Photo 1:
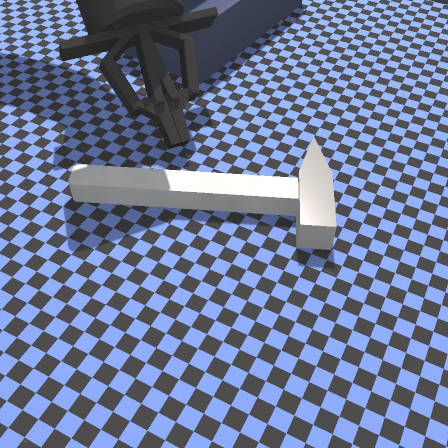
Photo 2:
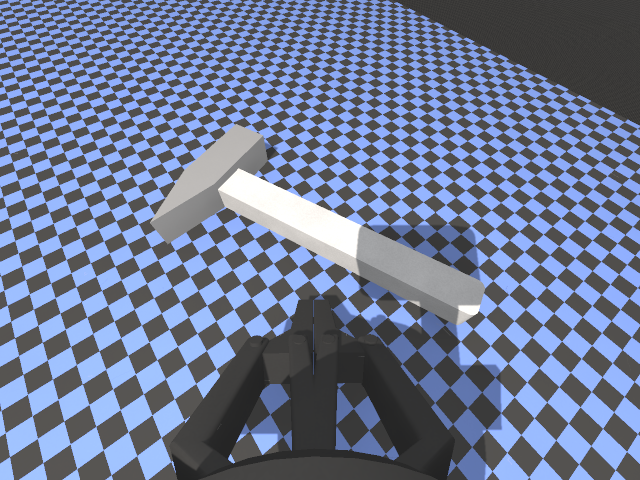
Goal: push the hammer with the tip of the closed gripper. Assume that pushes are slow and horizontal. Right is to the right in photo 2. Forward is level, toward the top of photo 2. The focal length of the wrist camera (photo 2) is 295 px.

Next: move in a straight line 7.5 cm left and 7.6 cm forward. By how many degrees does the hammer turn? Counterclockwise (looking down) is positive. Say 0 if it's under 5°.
-31
